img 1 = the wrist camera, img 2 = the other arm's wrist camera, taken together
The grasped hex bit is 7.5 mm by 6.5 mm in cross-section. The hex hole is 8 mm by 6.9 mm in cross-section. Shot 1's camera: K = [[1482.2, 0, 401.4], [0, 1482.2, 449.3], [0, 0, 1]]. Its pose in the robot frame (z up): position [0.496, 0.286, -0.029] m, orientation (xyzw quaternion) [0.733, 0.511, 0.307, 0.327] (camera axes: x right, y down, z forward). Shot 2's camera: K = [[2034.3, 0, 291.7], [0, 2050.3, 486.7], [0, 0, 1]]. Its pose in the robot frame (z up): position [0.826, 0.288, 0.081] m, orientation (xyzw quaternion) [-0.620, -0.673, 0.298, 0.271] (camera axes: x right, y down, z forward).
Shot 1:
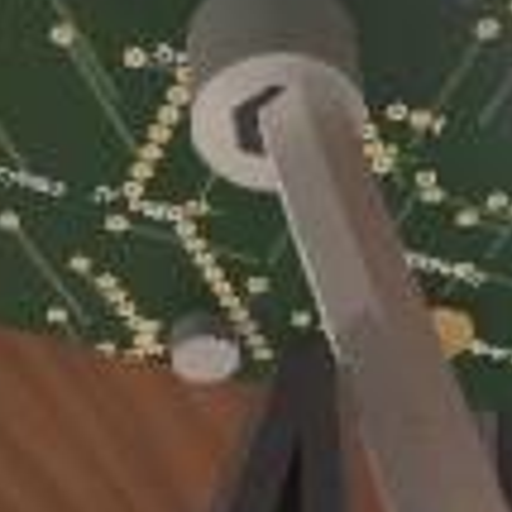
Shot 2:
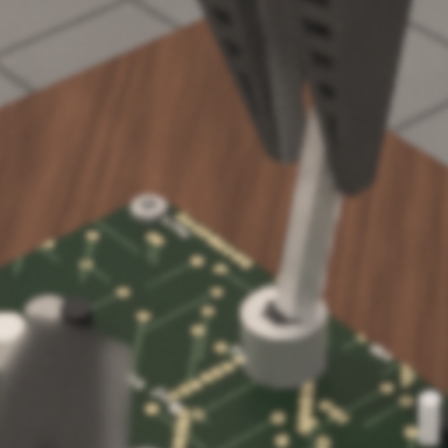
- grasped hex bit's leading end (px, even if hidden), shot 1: [301, 118]
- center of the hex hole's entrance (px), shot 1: [279, 125]
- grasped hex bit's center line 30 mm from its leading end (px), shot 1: [406, 404]
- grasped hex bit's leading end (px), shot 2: [296, 307]
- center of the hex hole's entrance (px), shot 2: [284, 312]
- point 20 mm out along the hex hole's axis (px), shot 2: [283, 207]
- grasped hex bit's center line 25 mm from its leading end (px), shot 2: [321, 179]
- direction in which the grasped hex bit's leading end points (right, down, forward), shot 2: [-0.15, 0.71, 0.69]
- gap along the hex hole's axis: 1 mm
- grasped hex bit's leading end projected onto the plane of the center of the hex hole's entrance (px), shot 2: [296, 310]
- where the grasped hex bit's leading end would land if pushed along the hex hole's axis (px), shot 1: [300, 112]
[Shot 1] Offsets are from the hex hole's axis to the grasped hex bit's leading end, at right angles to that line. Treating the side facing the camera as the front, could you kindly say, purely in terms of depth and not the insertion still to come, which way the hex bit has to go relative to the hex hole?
Toward the back
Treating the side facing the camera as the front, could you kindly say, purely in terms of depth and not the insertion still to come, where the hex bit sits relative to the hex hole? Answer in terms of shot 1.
In front of it
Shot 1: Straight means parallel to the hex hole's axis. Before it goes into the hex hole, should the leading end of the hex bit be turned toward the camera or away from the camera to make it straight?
toward
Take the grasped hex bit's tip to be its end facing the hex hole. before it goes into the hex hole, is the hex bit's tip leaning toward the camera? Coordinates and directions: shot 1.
no
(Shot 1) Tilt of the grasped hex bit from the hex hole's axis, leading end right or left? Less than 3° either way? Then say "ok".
left
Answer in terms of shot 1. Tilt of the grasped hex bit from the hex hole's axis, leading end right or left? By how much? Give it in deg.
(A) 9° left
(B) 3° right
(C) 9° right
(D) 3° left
A
